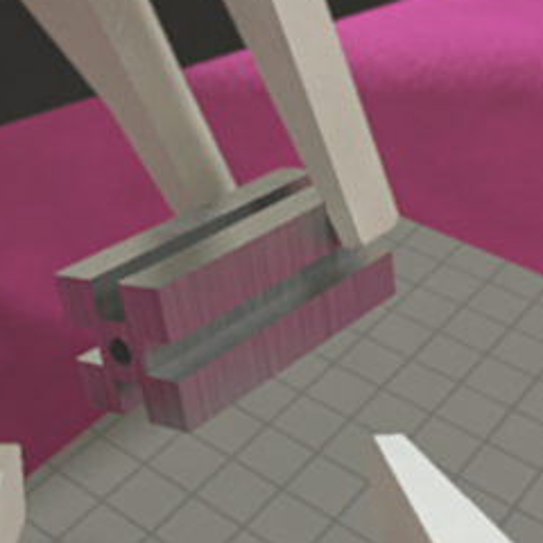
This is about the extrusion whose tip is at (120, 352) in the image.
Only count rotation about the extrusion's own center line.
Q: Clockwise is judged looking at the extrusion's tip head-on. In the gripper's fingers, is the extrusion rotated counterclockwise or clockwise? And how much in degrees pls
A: clockwise, 23°
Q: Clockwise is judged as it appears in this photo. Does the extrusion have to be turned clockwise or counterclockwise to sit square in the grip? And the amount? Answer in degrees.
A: counterclockwise, 23°
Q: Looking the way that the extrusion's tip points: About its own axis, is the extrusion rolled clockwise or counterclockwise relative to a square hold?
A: counterclockwise
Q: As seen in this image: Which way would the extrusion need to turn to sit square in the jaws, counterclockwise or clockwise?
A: counterclockwise
